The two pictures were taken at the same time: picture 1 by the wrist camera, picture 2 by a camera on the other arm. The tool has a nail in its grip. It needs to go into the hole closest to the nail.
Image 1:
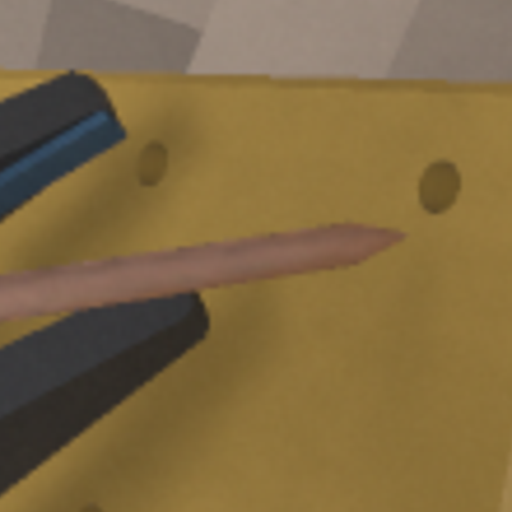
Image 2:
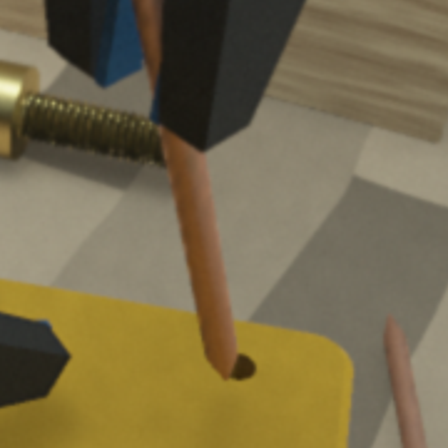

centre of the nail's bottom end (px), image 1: [404, 235]
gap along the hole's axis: 1.8 mm
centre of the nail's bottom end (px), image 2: [226, 378]
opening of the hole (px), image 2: [236, 366]
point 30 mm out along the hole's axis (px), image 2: [282, 114]

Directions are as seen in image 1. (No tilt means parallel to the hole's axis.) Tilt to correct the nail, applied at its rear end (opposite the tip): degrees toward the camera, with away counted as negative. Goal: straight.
9°

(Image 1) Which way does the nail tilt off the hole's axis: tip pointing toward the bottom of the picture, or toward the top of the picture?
up

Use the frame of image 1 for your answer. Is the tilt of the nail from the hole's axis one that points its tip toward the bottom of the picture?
no
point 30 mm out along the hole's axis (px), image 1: [139, 115]
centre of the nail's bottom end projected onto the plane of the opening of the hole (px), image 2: [223, 391]
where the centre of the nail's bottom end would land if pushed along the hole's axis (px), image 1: [420, 238]
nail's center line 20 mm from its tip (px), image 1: [172, 271]

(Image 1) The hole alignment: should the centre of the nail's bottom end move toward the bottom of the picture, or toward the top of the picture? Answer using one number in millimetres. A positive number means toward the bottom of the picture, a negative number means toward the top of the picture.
-4.0

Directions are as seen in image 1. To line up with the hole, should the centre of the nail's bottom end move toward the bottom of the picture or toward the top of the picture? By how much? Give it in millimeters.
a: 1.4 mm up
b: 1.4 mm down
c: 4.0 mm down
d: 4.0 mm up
d

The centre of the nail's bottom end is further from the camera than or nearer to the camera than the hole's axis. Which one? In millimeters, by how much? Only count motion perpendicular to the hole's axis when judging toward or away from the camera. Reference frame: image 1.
0.5 mm further
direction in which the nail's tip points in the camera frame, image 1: [0.90, -0.17, 0.40]
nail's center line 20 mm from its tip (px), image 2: [203, 256]
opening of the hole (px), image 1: [438, 186]

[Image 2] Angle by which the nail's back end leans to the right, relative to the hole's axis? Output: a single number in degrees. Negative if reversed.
-11

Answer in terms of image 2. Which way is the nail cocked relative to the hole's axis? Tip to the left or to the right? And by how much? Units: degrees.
11 degrees right
